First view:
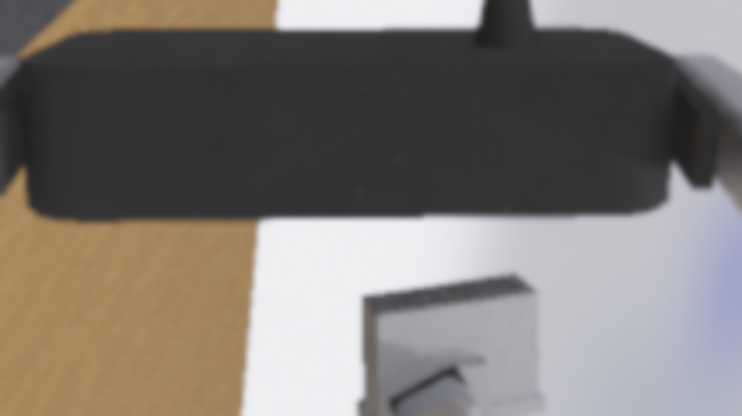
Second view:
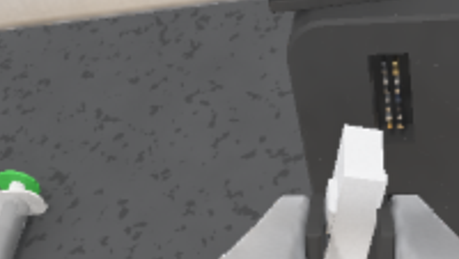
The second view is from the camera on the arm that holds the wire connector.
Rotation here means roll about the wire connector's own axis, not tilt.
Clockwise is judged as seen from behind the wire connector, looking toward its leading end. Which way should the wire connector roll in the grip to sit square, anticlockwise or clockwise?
Anticlockwise

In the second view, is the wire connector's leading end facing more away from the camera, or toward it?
Away

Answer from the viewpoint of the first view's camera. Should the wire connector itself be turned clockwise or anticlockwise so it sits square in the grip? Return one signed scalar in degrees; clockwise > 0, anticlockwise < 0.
+11

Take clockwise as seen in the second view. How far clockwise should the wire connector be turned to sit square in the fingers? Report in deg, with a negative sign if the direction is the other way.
-11

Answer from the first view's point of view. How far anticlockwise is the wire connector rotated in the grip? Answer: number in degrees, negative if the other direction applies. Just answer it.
+11
